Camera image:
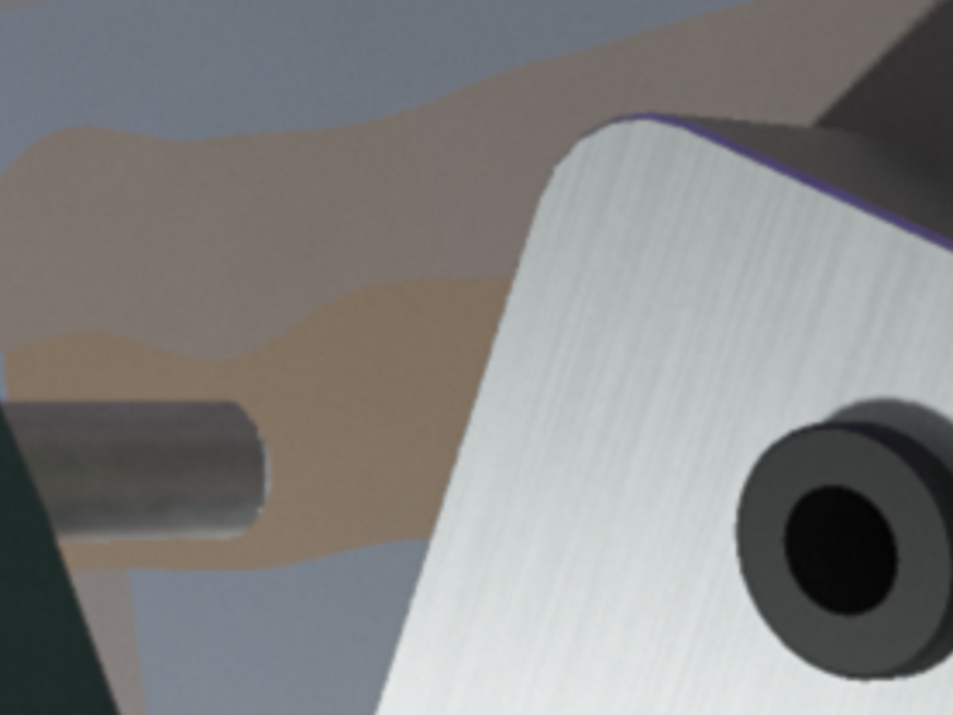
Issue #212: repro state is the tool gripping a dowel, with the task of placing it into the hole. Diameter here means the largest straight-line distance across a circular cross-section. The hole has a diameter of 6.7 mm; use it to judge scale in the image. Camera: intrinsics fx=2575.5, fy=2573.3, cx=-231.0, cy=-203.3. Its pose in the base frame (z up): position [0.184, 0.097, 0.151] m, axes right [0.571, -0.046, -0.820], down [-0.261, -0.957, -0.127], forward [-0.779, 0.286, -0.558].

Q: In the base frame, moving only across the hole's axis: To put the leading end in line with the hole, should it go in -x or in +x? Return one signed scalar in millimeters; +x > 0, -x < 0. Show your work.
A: Move down in the image ≈ 5.1 mm, along [-0.01, -1.00, 0.00]
Move away from the camera ≈ -4.1 mm, along [-1.00, 0.01, 0.00]
x: 5.1 × -0.01 + -4.1 × -1.0 = 4.0 mm
Answer: +4.0
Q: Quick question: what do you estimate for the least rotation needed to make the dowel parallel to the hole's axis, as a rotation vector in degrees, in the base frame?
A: [1, 12, 0]
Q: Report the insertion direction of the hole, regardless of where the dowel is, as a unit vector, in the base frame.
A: [0.00, 0.00, -1.00]
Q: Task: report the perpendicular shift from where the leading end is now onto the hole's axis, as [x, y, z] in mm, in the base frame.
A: [4.1, -5.2, 0.0]
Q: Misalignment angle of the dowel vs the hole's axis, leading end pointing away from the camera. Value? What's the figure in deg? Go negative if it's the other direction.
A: -12
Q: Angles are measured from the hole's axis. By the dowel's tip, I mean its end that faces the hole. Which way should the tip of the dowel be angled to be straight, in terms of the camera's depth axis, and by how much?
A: Away from the camera, 12°
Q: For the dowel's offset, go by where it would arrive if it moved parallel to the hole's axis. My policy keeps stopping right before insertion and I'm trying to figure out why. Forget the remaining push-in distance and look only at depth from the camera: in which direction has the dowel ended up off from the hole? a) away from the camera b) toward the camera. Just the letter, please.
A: a
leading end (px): (243, 467)
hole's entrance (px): (839, 550)
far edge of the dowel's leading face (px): (217, 469)
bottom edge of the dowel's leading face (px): (247, 517)
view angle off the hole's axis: 33 deg
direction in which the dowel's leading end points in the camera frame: [0.92, 0.09, 0.38]
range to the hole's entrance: 15.3 cm
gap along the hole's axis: 39.3 mm
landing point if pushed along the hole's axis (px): (757, 454)
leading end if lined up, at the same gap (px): (320, 582)
